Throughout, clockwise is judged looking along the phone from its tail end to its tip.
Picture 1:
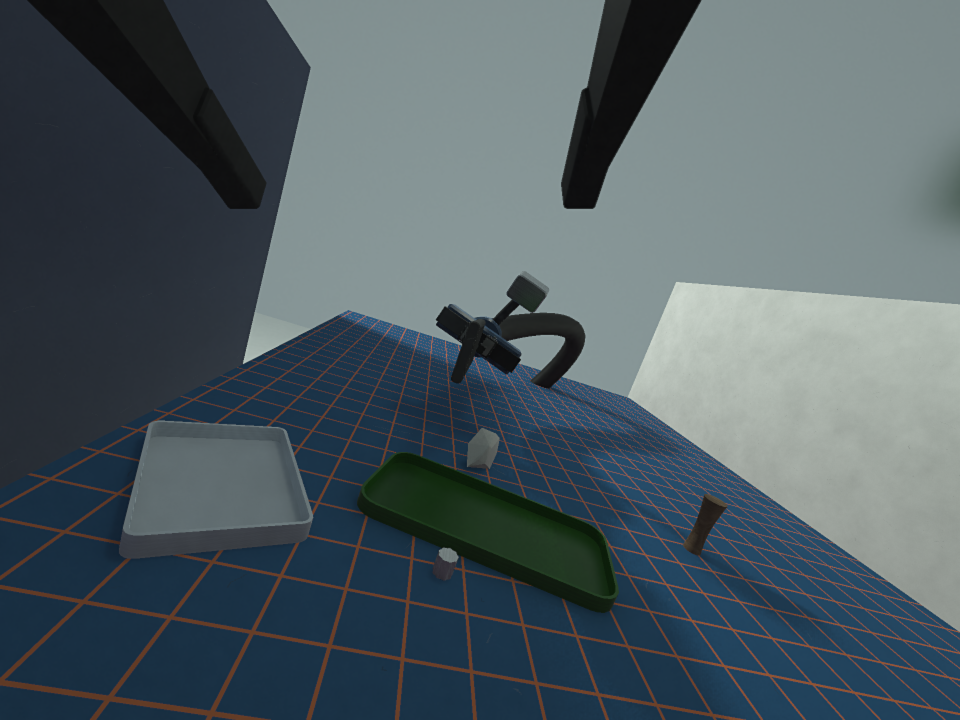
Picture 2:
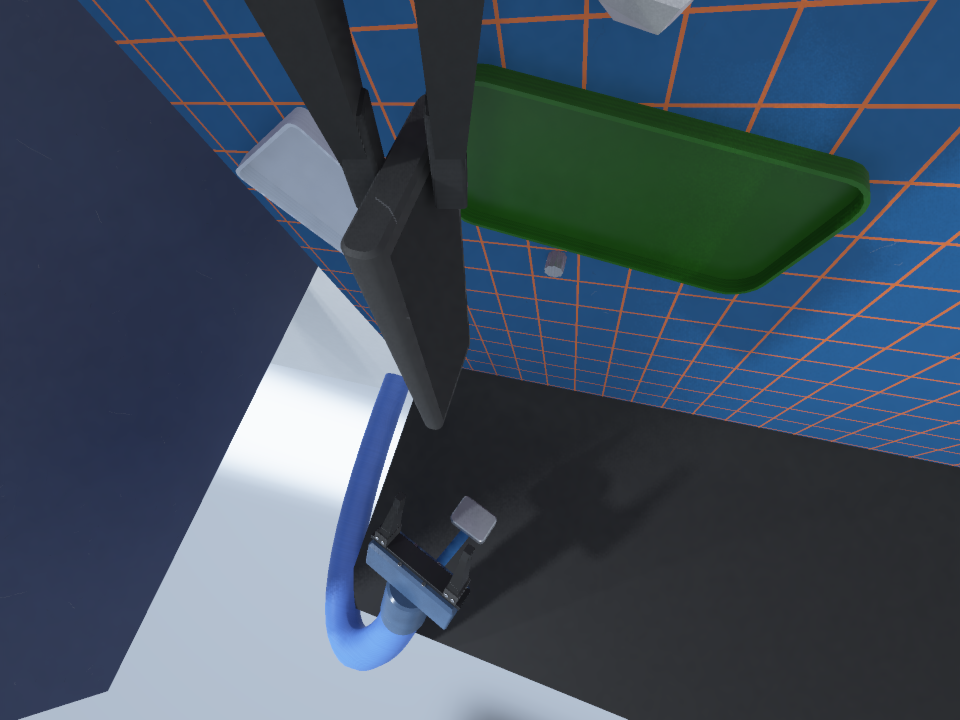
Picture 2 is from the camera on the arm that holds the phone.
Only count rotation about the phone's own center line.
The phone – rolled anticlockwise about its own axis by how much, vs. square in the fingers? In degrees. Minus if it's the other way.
-16

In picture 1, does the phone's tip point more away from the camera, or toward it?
Toward

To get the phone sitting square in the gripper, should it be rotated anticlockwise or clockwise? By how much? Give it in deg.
Anticlockwise, 16°
